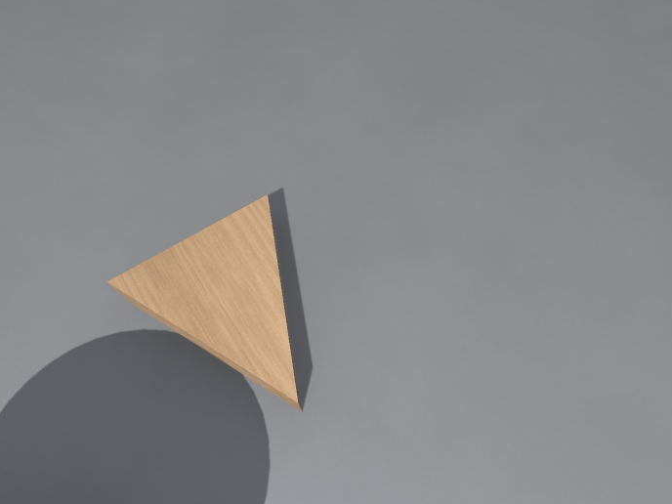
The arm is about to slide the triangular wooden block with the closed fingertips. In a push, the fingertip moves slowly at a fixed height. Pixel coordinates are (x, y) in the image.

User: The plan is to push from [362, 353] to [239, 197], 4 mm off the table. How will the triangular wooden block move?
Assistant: It slides, and turns counterclockwise by about 20° (seen from above).
